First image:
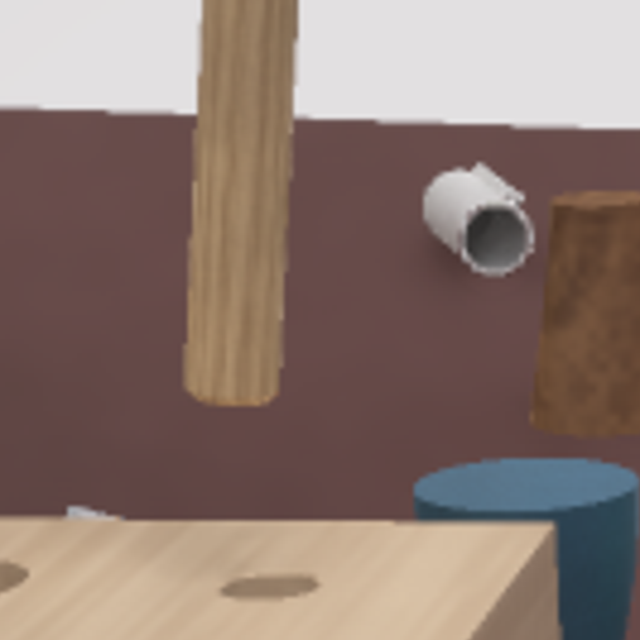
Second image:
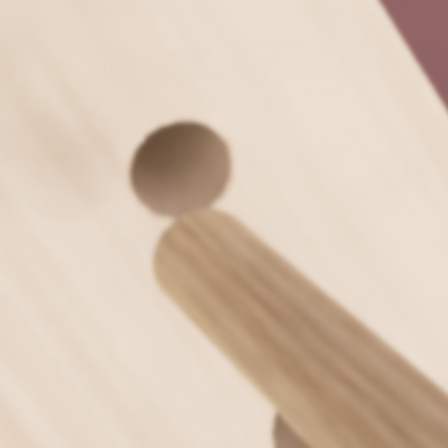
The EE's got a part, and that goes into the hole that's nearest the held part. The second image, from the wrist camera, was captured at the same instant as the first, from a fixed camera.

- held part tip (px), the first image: [231, 397]
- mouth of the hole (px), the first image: [269, 585]
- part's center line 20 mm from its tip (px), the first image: [241, 196]
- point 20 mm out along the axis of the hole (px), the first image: [257, 388]
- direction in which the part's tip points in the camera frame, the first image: [-0.06, 0.97, 0.25]
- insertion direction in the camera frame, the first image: [0.05, 0.97, 0.25]
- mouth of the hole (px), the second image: [181, 170]
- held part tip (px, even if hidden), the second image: [199, 255]
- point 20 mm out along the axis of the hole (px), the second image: [238, 250]
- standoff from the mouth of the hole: 18.8 mm
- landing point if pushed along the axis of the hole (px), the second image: [150, 180]
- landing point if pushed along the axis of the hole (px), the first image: [243, 582]

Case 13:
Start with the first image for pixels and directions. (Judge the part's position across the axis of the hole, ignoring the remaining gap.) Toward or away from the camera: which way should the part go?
Toward the camera

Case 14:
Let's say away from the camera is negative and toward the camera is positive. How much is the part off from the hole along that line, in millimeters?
-1.8 mm

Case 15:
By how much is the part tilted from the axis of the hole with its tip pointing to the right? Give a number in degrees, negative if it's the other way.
-6

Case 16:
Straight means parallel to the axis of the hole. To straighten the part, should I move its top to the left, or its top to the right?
Top to the left

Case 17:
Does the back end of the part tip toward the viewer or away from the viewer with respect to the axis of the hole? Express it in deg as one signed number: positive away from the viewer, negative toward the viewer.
-1

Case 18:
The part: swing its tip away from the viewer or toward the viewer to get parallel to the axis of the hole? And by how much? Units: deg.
1 degree toward

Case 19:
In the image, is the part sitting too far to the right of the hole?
No

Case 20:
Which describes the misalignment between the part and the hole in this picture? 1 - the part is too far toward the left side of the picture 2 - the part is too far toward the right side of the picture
1

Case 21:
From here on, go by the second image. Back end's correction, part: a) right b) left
b

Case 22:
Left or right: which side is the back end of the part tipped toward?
Right
